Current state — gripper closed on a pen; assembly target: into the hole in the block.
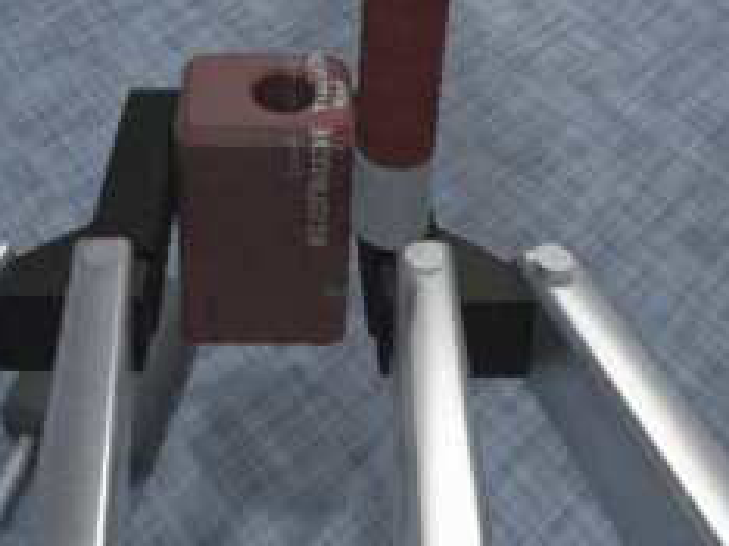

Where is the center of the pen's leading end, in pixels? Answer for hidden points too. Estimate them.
x=388, y=225
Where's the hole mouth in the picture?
x=284, y=89
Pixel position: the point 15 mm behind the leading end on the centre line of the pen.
x=396, y=119
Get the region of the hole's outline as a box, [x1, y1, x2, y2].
[252, 69, 316, 110]
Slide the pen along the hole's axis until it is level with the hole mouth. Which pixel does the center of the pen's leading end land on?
x=385, y=261
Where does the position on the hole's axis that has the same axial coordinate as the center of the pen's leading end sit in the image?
x=285, y=57
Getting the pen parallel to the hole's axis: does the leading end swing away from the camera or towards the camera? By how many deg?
0°
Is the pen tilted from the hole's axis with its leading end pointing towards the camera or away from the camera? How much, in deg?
0°
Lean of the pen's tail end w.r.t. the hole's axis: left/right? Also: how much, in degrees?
0°
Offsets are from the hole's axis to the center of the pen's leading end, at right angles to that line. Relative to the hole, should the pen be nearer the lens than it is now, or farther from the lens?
Farther
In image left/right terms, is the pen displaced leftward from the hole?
No
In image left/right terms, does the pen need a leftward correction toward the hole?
Yes
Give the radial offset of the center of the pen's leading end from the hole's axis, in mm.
33.0
